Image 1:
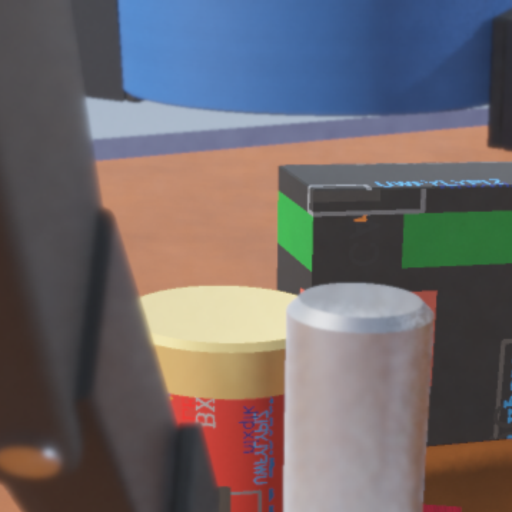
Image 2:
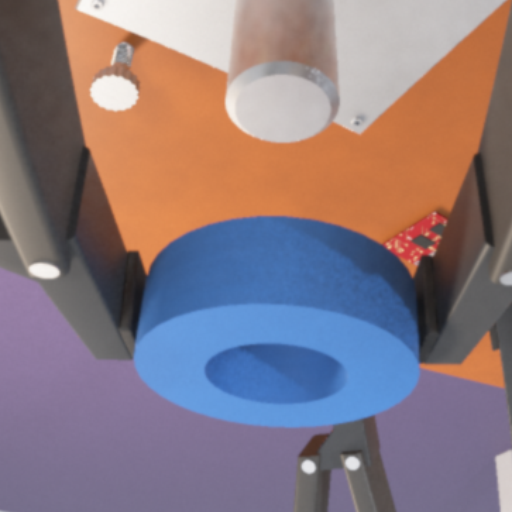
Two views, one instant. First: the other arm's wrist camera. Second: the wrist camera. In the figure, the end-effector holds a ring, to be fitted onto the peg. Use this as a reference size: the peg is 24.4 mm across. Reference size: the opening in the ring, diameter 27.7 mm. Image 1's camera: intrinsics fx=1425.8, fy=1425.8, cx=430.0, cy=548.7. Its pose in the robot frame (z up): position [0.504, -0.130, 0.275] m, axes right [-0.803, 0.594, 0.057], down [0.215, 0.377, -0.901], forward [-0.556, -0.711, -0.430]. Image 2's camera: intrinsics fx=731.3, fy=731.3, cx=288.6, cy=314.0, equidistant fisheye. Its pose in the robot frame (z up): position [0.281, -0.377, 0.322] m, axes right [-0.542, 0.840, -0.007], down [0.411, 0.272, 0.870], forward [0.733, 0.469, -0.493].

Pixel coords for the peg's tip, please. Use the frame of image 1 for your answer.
(360, 299)

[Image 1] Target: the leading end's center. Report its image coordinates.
(319, 89)

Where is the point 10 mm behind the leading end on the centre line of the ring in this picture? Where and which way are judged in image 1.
(318, 14)

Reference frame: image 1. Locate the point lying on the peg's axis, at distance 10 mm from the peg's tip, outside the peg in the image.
(363, 239)

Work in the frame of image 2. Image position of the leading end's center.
(280, 296)

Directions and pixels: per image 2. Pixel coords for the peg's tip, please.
(282, 110)

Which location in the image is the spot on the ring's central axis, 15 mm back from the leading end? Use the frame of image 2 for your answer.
(276, 362)

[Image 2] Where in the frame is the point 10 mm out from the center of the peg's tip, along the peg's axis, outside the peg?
(281, 144)

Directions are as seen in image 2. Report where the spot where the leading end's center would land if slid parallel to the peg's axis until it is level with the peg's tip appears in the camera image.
(282, 165)

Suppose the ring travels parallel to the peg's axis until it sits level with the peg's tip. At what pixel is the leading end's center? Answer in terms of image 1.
(313, 327)

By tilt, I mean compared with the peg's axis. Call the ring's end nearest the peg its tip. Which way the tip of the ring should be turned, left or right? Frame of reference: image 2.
It should be turned to the left.

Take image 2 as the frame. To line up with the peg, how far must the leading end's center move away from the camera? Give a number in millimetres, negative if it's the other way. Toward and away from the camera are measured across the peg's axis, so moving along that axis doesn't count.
-18.1

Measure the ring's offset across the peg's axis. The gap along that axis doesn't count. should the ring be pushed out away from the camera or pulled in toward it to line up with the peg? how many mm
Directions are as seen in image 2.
pulled in toward the camera, 18.1 mm
